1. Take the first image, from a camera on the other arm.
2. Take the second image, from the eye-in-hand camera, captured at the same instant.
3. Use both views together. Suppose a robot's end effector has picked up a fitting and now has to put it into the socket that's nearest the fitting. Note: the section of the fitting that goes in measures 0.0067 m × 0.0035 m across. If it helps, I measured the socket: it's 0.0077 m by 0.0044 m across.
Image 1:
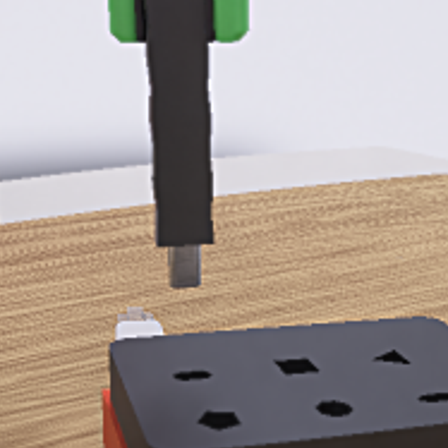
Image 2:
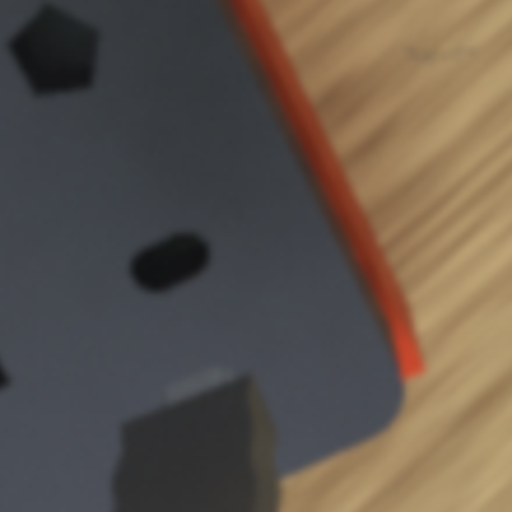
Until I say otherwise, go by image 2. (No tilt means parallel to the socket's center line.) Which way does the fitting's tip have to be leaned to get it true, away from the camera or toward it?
Toward
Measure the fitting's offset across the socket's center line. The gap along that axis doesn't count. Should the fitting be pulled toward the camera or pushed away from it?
pulled
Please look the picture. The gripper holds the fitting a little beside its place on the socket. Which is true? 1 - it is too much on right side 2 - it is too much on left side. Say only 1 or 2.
1
